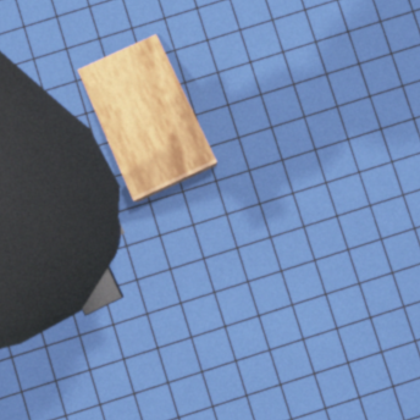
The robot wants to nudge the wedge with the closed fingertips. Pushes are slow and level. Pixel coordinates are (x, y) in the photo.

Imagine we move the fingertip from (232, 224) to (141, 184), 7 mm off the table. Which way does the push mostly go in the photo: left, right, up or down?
left

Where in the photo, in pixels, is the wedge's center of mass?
(154, 134)

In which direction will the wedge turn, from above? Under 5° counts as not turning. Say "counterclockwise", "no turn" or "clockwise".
clockwise
